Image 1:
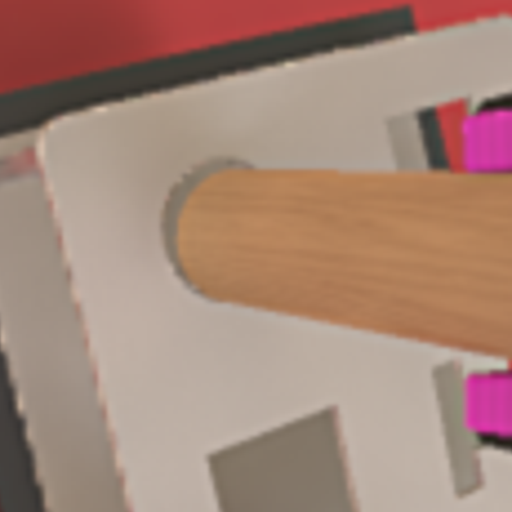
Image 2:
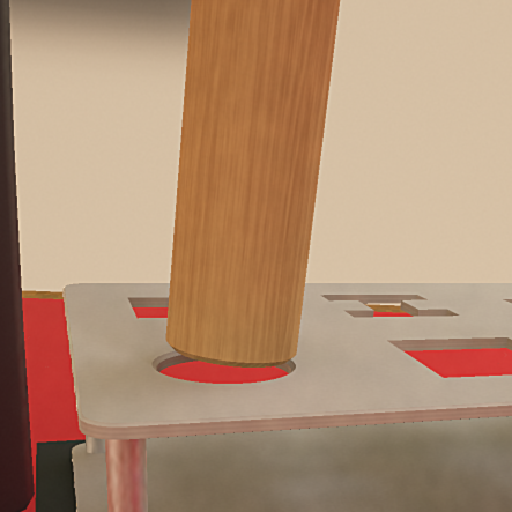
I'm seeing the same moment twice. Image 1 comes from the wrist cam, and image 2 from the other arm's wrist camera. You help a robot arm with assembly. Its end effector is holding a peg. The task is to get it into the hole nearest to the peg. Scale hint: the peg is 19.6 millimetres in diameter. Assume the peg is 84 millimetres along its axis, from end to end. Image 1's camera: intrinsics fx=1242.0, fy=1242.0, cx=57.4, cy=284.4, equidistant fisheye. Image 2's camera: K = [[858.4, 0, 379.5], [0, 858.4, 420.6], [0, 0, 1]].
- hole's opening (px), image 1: (226, 229)
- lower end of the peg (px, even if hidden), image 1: (232, 235)
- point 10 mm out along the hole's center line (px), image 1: (261, 226)
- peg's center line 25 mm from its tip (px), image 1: (330, 246)
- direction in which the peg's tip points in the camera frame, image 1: [-0.38, -0.09, 0.92]
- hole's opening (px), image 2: (224, 363)
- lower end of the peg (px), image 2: (231, 351)
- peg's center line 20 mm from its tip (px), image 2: (244, 217)
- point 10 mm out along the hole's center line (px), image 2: (225, 298)
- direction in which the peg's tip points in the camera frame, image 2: [-0.15, 0.94, 0.30]
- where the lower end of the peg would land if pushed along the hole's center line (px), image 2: (231, 364)
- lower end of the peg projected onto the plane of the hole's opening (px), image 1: (225, 236)
